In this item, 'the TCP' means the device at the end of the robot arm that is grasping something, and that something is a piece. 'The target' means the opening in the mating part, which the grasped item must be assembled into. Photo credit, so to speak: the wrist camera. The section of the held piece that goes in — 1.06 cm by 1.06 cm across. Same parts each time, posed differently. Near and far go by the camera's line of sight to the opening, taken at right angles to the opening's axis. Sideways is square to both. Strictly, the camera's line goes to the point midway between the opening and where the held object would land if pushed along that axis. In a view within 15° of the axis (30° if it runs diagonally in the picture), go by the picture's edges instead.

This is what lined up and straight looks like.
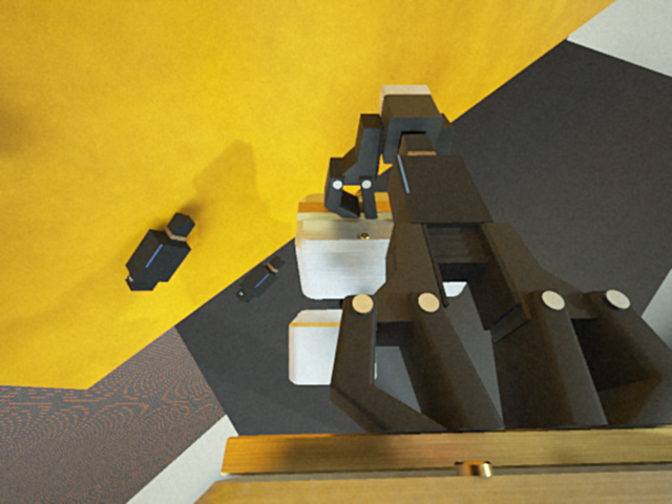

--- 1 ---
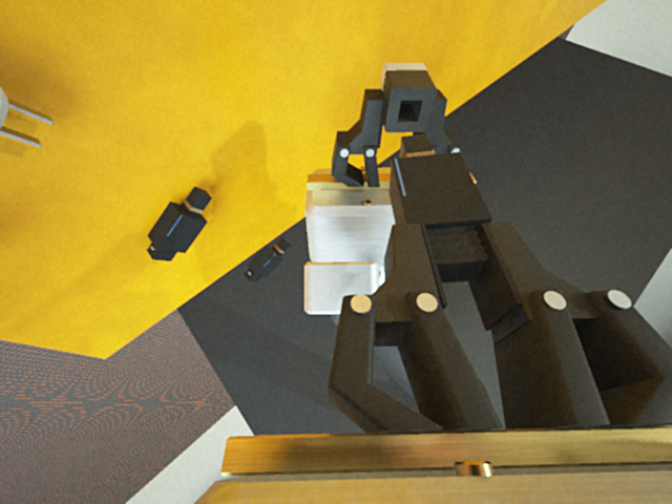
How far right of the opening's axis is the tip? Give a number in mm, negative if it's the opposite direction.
-4

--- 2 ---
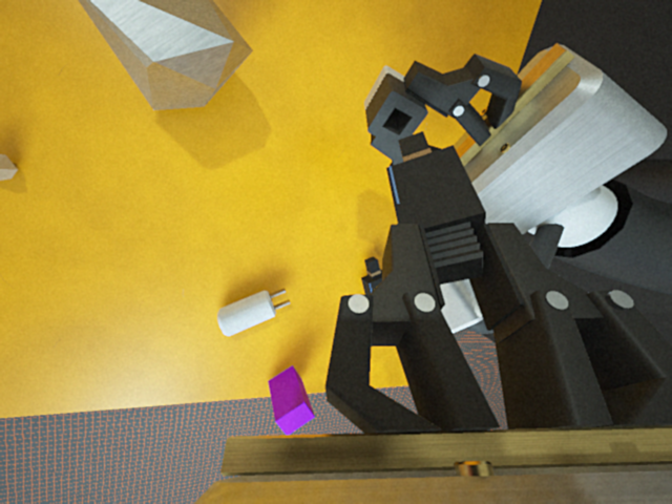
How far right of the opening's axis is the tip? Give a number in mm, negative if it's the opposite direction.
+4

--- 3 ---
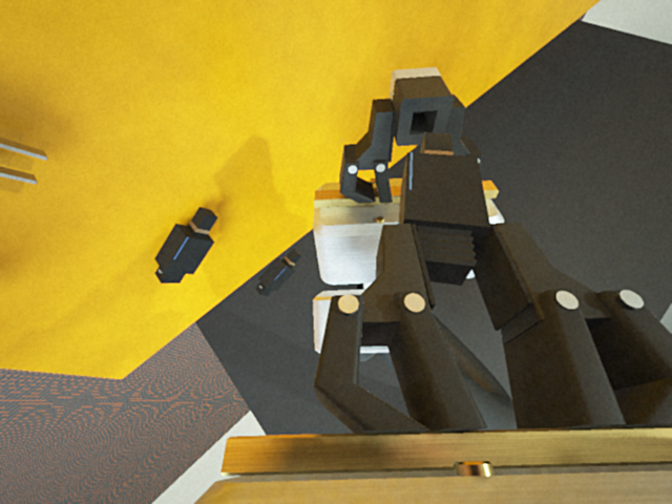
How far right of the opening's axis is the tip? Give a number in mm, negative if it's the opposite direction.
+1
